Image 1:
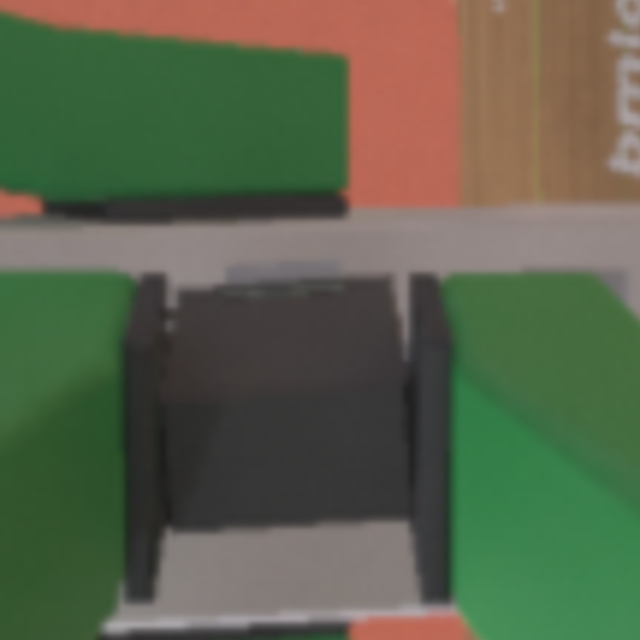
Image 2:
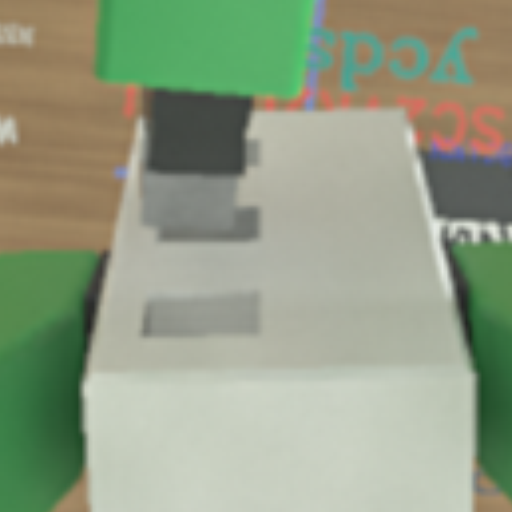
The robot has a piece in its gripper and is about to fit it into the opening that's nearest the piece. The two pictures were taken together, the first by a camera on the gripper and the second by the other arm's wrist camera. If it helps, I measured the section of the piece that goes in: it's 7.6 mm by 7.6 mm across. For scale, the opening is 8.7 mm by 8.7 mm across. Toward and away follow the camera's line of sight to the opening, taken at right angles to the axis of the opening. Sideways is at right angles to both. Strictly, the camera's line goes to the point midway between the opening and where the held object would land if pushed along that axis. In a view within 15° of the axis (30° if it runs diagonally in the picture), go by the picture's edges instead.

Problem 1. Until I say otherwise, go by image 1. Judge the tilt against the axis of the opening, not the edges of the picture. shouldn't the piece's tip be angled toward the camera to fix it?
yes

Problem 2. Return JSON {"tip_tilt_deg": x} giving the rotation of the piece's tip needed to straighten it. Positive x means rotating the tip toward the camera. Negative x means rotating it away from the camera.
{"tip_tilt_deg": 11.5}

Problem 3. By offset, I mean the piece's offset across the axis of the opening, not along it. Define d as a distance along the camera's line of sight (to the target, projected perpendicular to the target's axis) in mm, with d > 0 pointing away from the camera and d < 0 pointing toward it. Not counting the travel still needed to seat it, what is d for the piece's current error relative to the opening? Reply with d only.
-2.1

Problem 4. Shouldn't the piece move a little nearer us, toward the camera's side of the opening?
No

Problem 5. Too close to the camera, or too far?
Too close.

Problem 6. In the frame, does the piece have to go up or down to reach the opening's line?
It has to go down in the frame.

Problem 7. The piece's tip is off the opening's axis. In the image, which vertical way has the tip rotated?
Up

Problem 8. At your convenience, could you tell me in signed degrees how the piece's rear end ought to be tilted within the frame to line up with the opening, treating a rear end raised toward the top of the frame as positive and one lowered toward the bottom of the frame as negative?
+11.8°

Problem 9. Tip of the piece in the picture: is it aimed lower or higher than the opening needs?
higher

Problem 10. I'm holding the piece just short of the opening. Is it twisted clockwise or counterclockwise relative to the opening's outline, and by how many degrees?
Counterclockwise, 4.8 degrees.
